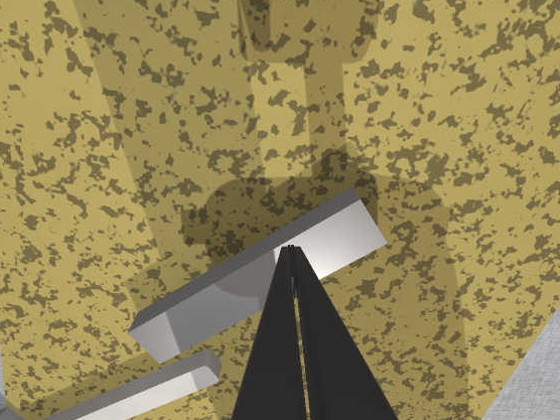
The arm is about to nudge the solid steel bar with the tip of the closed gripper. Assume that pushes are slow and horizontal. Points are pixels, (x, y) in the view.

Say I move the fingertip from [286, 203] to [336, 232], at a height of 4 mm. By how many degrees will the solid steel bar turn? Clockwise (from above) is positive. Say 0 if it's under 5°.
15
